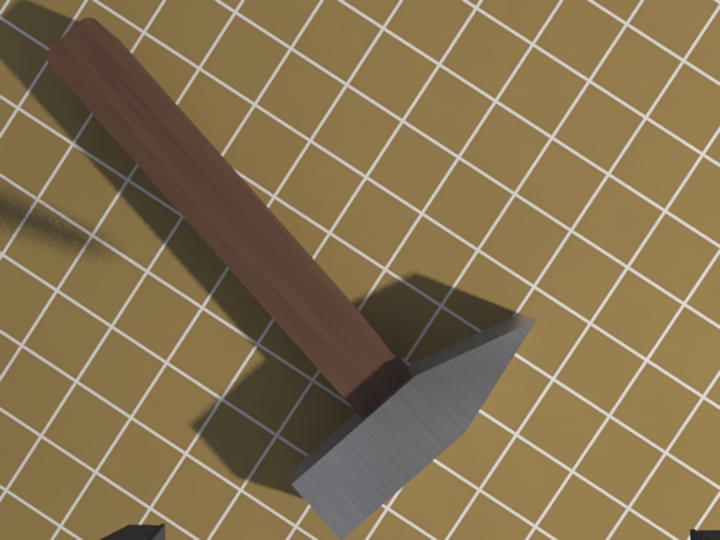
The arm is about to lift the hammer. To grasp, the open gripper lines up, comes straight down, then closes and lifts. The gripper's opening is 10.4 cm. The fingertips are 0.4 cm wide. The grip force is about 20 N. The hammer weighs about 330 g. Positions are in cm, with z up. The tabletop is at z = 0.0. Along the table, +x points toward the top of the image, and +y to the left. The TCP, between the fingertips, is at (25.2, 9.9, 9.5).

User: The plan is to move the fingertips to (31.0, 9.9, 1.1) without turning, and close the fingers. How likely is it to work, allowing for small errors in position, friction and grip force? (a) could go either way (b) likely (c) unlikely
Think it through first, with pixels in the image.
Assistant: Open fingertips: (245, 252) and (566, 252)
Their height above the table: 1.1 cm
Way in: a finger hits the hammer at (241, 246).
Answer: c
